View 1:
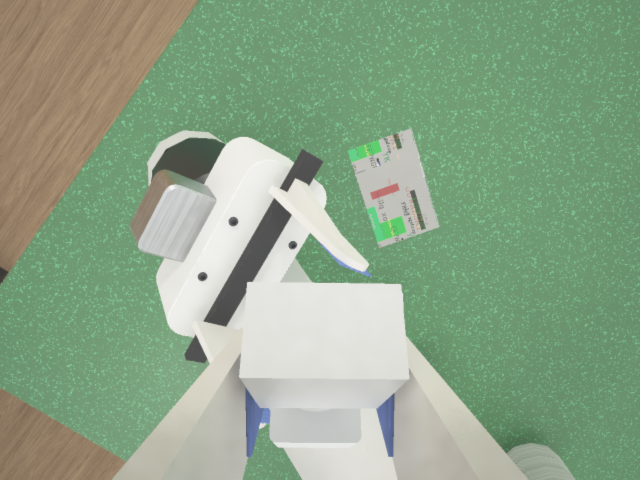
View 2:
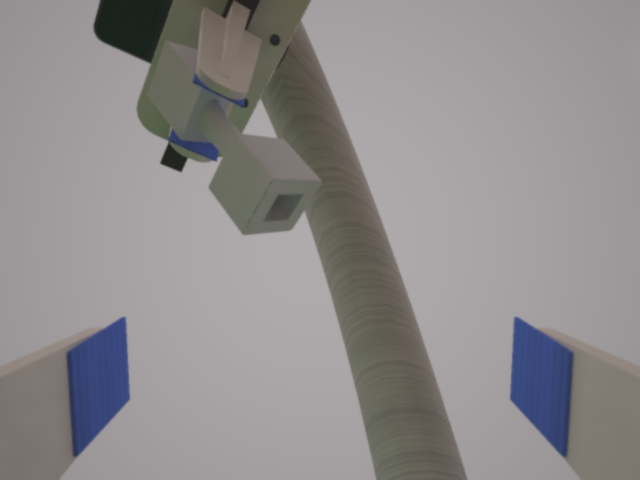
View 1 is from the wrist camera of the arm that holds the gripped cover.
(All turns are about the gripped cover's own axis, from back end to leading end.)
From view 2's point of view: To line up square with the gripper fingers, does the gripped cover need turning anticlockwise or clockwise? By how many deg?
0°
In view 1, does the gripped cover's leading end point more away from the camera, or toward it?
away
